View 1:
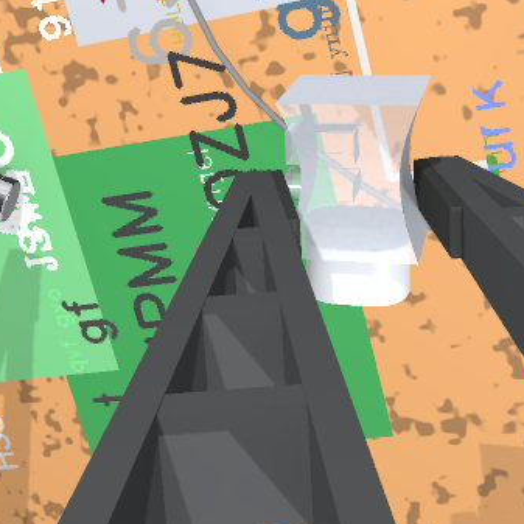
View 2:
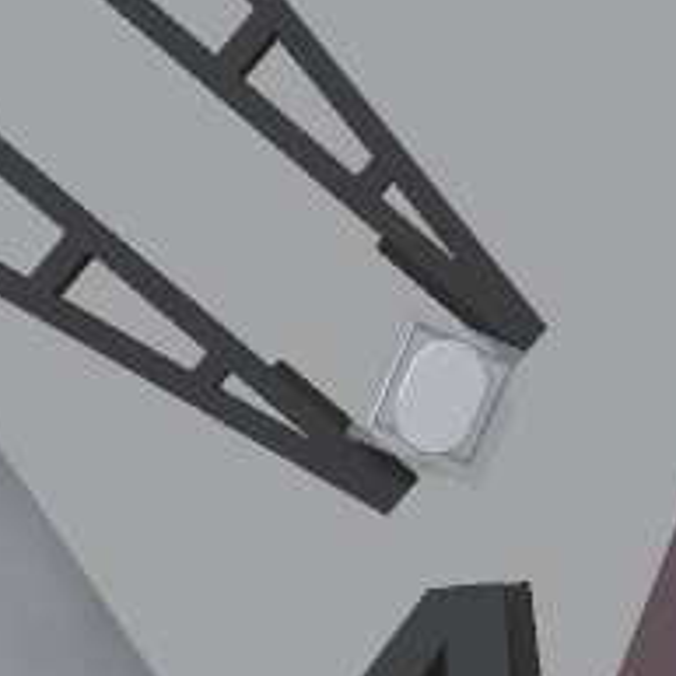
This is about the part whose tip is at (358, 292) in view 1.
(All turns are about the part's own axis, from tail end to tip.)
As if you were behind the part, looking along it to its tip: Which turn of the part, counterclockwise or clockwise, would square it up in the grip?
counterclockwise
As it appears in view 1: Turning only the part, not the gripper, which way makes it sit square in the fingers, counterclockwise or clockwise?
counterclockwise
